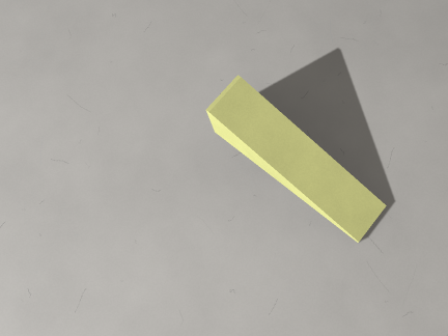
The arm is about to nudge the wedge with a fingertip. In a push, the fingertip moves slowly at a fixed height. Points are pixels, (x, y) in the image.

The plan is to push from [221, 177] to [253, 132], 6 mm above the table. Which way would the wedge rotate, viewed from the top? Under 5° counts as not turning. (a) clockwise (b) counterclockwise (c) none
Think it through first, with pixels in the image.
In the image, it goes mostly up.
The center of mass is at [278, 147].
The push's line passes left of the center of mass.
Pushing up, left of the center of mass, turns it clockwise.
Answer: a
